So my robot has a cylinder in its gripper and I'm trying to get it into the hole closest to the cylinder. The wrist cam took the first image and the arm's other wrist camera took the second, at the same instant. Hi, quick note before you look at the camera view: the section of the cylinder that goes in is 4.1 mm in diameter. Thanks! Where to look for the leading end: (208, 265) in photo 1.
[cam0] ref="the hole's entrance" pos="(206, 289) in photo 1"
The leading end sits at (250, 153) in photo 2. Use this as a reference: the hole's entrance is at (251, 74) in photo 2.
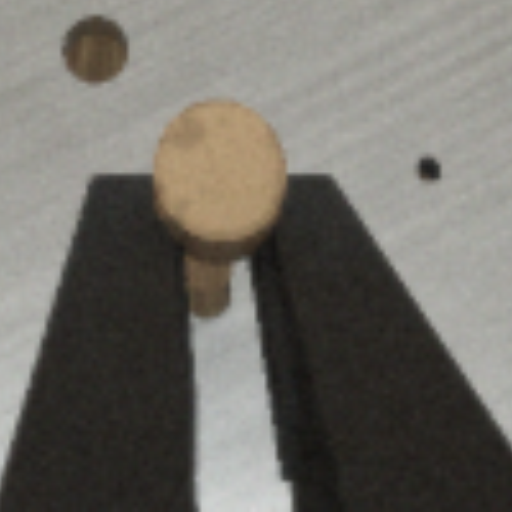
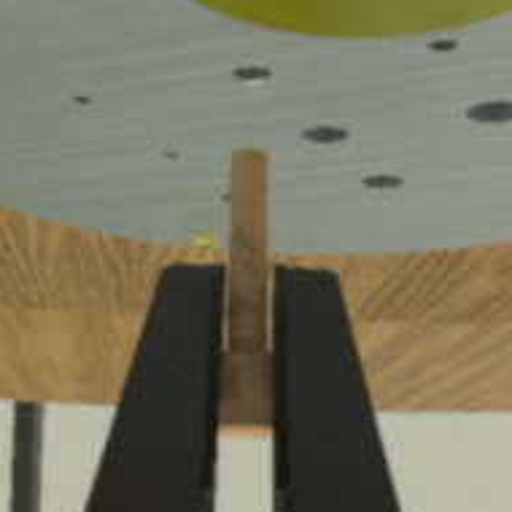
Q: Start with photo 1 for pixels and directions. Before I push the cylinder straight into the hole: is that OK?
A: Yes. It's lined up and straight, so push it straight in.
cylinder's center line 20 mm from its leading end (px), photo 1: (215, 204)
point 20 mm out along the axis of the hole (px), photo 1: (212, 233)
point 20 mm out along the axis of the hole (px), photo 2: (248, 250)
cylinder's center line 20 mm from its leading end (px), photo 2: (247, 336)
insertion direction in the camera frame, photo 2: [-0.01, -0.92, 0.39]
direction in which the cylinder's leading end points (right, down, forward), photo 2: [-0.01, -0.92, 0.39]
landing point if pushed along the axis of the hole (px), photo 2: (251, 74)
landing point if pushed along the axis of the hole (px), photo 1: (205, 289)
